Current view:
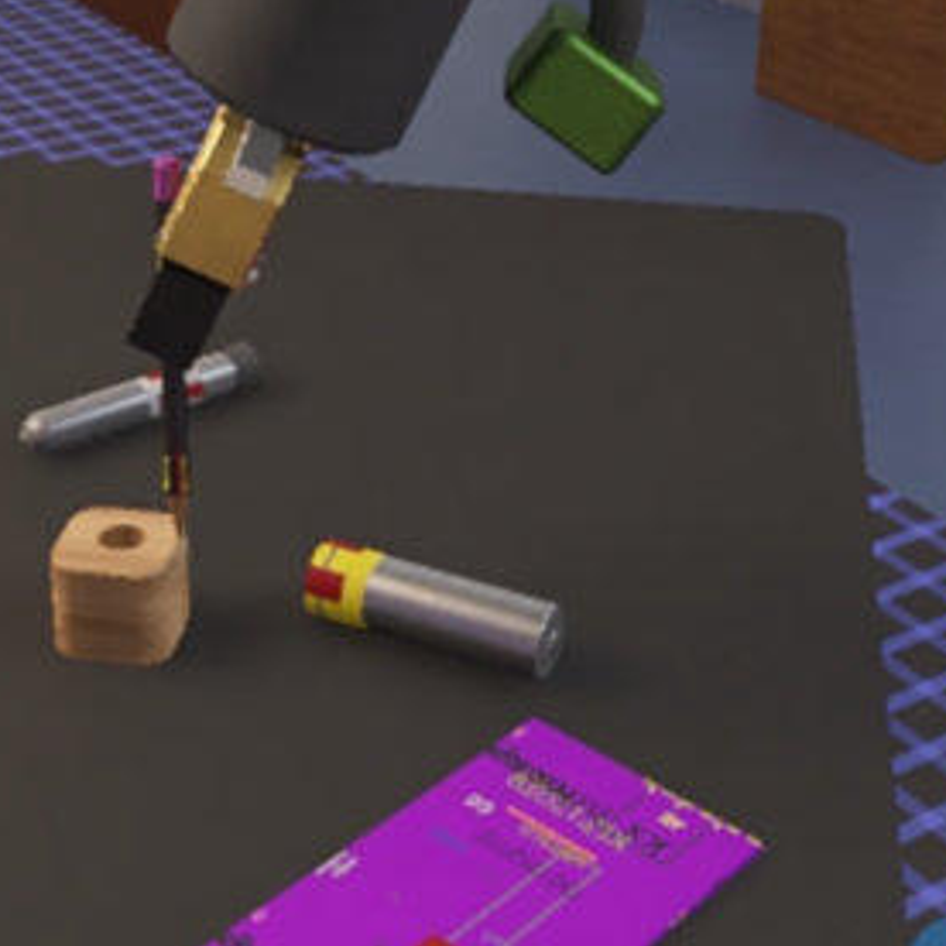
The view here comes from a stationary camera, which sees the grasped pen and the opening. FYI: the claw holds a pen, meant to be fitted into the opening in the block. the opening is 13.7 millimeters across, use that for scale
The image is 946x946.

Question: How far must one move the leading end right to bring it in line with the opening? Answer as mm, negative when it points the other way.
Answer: -15.5
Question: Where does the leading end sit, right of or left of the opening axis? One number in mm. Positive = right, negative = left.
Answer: 15.5
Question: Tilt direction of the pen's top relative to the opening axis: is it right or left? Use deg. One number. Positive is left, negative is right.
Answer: 0
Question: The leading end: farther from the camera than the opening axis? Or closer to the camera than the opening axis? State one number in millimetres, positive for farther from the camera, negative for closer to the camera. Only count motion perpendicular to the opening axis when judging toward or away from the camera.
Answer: -3.3
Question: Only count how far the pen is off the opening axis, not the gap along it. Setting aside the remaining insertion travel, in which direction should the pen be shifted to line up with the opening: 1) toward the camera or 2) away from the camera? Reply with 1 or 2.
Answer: 2
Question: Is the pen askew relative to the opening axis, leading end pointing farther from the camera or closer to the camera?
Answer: Closer
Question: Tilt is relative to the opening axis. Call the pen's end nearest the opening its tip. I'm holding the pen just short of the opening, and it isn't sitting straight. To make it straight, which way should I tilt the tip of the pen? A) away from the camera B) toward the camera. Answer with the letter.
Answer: A
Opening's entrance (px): (122, 537)
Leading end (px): (179, 539)
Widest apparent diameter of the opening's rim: 50 px
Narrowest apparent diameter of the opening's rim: 26 px
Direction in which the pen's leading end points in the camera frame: [0.00, 0.95, 0.33]
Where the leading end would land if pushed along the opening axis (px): (179, 540)
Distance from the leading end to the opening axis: 15.8 mm
